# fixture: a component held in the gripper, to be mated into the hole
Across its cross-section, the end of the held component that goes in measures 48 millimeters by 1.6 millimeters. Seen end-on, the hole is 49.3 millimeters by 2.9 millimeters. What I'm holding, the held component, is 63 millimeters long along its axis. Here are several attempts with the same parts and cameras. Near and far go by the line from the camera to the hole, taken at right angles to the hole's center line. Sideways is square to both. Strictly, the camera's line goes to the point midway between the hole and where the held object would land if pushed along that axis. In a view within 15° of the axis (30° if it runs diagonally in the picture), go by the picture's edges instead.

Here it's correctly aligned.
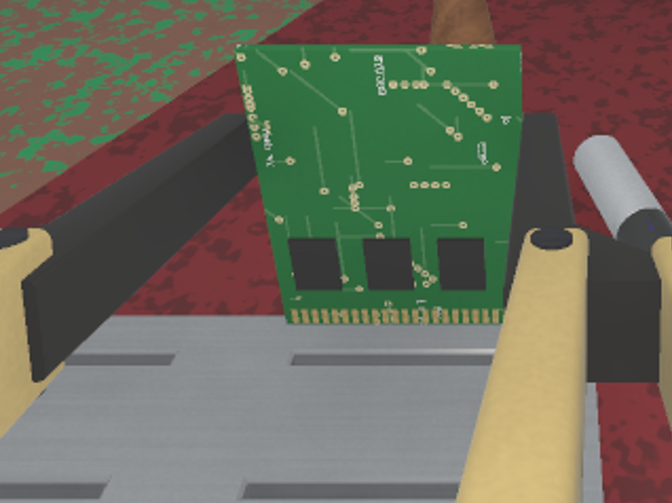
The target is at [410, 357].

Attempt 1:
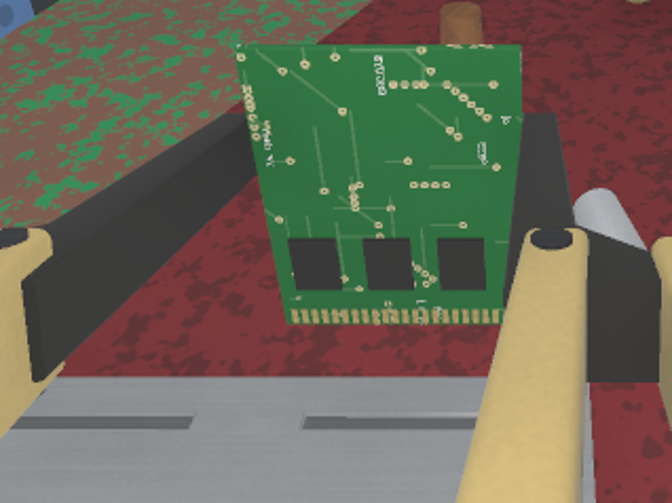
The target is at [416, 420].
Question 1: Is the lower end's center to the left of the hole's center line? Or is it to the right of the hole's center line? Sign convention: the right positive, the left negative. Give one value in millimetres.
0
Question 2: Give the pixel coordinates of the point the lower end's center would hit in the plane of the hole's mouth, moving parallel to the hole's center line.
[417, 420]

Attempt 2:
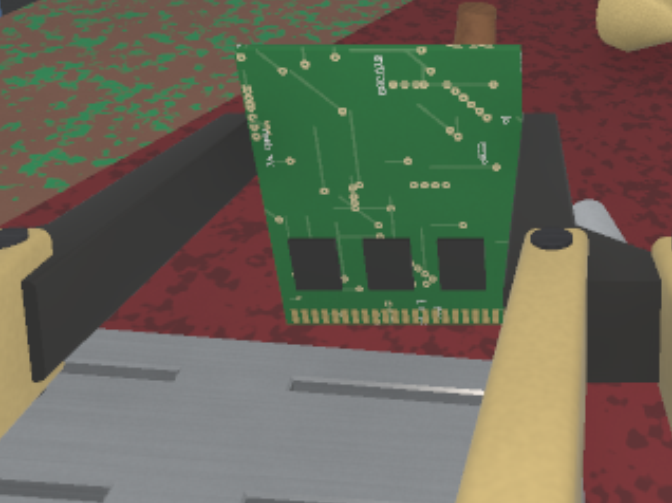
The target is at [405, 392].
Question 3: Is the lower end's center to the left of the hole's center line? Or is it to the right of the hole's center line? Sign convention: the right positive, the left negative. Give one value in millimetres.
-1
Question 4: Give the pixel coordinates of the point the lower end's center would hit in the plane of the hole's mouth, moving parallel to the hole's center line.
[401, 409]

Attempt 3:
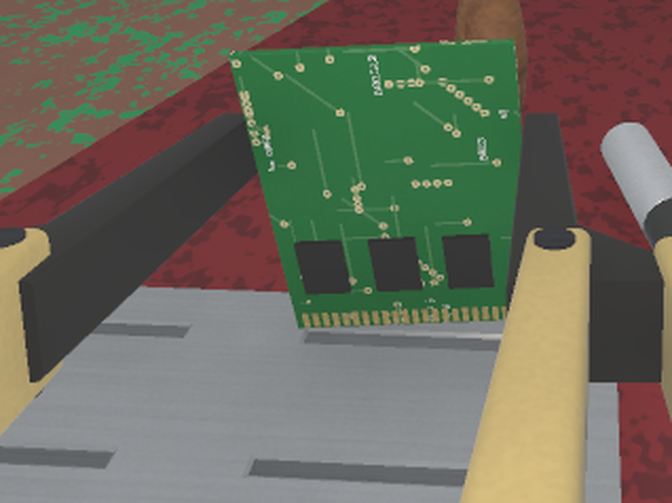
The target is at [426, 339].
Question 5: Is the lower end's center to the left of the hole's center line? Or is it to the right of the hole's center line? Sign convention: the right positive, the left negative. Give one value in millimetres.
-1
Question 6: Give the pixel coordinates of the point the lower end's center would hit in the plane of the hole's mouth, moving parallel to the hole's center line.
[418, 331]

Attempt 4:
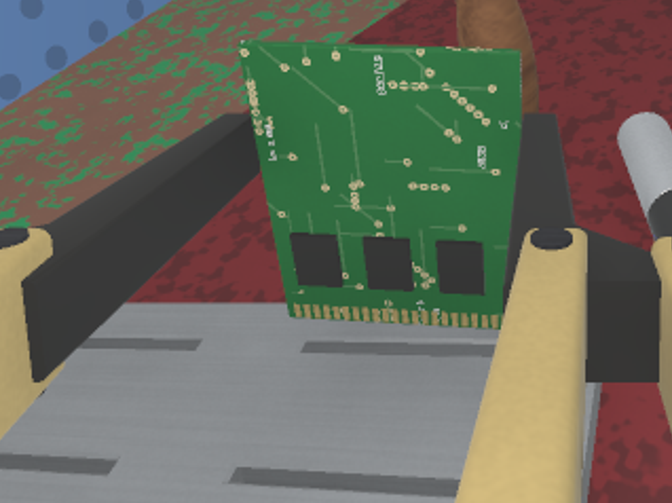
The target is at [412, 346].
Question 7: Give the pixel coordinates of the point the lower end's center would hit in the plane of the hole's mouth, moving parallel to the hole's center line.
[411, 336]

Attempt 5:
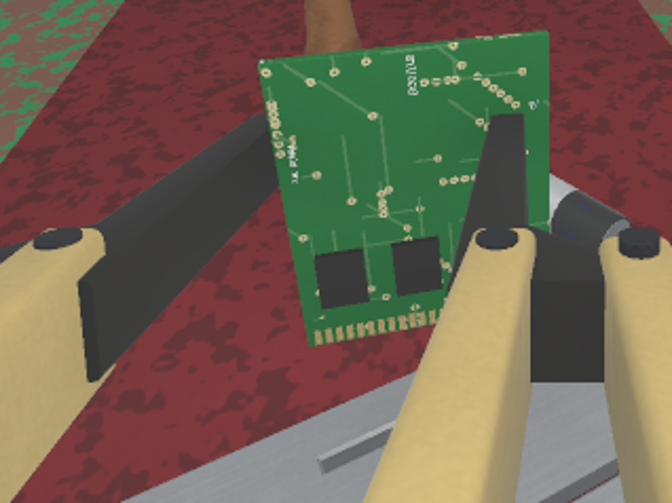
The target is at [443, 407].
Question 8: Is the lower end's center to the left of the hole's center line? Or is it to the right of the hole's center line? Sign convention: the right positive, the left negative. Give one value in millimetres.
-1
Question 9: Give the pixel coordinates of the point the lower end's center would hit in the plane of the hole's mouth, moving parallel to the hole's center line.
[438, 380]

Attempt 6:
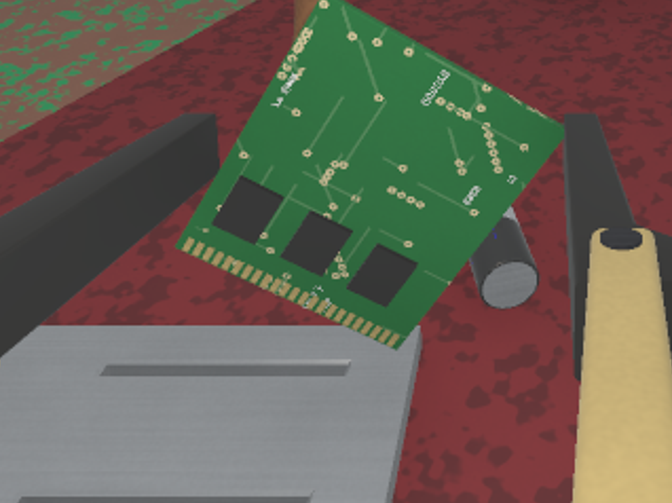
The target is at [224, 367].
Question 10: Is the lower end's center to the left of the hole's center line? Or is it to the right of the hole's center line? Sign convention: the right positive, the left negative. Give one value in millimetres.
14
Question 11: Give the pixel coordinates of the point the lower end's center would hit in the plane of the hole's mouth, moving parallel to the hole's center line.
[300, 357]

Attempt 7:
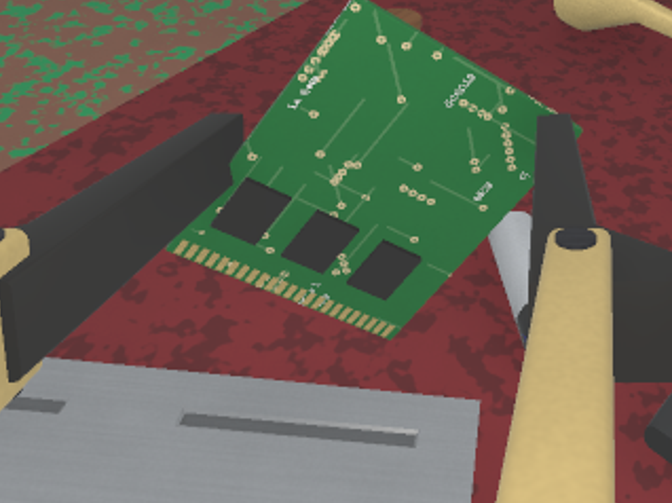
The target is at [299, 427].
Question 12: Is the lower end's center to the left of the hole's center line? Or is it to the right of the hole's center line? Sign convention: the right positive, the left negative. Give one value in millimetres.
-3
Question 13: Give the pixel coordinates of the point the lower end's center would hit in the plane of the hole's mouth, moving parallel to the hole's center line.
[284, 426]
